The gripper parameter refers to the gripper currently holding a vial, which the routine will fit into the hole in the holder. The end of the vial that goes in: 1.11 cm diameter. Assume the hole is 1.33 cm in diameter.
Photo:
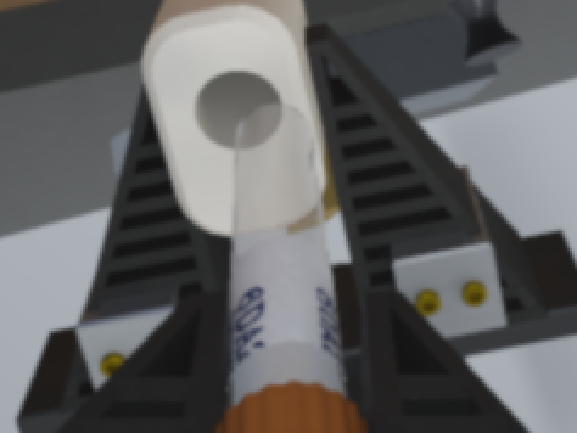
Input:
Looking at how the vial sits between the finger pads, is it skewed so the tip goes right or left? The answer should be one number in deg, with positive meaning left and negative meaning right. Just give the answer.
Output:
3.5
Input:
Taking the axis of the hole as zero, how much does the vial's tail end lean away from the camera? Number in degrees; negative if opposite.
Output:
-0.5
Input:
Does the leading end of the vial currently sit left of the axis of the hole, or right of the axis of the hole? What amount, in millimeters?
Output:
Right, 5.5 mm
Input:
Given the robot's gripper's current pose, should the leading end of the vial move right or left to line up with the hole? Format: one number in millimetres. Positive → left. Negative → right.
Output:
5.5
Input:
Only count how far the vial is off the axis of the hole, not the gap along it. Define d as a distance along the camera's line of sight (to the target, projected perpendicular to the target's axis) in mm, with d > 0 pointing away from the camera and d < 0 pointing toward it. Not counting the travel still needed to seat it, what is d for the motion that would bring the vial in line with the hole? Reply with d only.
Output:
0.9
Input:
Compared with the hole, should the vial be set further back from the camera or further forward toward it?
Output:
Further back
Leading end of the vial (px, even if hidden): (273, 135)
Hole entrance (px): (238, 110)
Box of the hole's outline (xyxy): [194, 70, 282, 149]
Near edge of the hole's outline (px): (242, 70)
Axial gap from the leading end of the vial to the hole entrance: 8.0 mm
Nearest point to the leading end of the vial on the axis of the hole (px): (234, 137)
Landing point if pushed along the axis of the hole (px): (275, 108)
